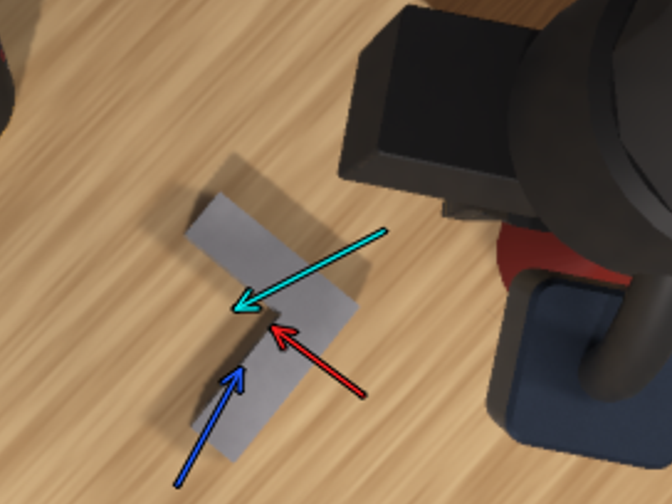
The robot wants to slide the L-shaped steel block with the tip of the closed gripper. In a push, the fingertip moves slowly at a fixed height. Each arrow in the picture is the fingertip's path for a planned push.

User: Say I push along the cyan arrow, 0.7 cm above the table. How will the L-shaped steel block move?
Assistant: It slides, and turns counterclockwise by about 20° (seen from above).
